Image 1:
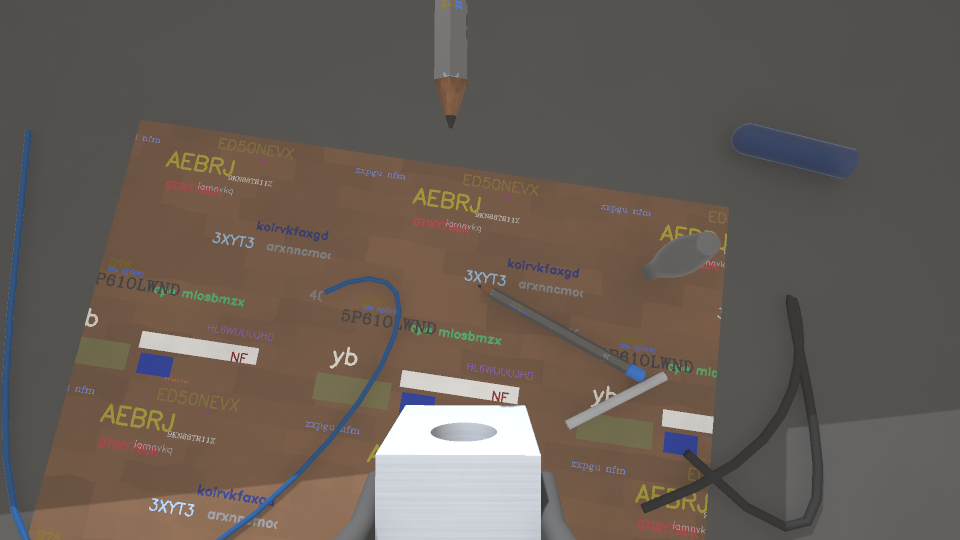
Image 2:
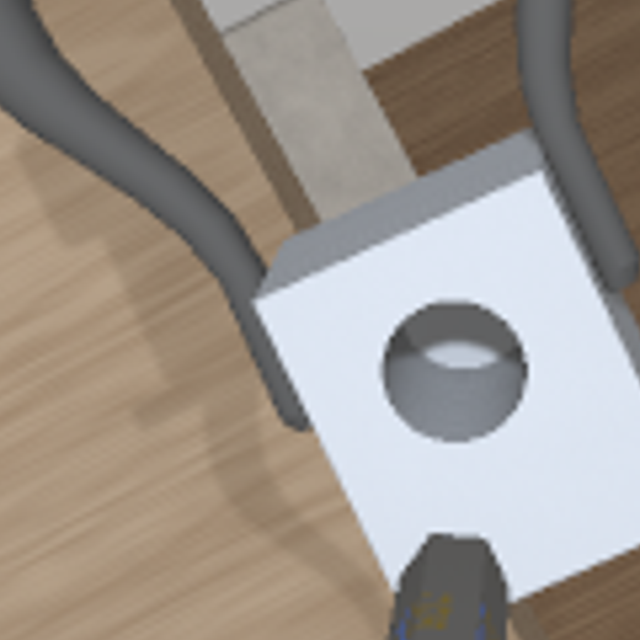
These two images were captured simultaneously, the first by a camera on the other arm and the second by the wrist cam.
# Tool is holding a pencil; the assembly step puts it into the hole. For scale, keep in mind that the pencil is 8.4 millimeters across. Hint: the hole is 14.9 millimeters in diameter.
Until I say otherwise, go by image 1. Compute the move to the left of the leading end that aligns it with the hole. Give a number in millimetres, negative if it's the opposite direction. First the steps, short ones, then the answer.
Leading end at (450, 127), hole at (463, 431)
Gap along the axis ≈ 68.0 mm
Pushed straight in, it lands at (449, 432)
Its miss has a component of 14.3 px to the left
Scale that way ≈ 4.48 px/mm
Offset = 14.3 / 4.48 = 3.2 mm
Answer: -3.2
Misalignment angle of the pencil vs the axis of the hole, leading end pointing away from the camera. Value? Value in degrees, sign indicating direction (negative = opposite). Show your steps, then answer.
Leading end at (450, 127)
20 mm back along its center line: (451, 39)
If it were straight, that would be at (451, 39)
The difference has a component of 0.1 px nearer to the camera
At about 1.94 px/mm, that's 0.1 / 1.94 = 0.1 mm
Its back end leans asin(0.1 / 20) = 0° that way
Answer: 0
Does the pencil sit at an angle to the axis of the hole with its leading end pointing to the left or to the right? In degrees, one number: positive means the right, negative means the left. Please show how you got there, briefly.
Leading end at (450, 127)
20 mm back along its center line: (451, 39)
If it were straight, that would be at (451, 39)
The difference has a component of 0.4 px to the right
At about 4.46 px/mm, that's 0.4 / 4.46 = 0.1 mm
Its back end leans asin(0.1 / 20) = 0° that way
Answer: 0
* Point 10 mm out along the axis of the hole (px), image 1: (464, 386)
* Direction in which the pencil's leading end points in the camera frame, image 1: [-0.01, 1.00, -0.01]
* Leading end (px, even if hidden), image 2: (459, 543)
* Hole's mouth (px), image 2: (454, 371)
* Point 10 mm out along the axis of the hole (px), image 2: (451, 394)
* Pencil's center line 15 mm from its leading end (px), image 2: (452, 601)
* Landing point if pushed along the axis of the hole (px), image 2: (479, 353)
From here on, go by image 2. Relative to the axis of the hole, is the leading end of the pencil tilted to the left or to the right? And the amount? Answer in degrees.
0 degrees
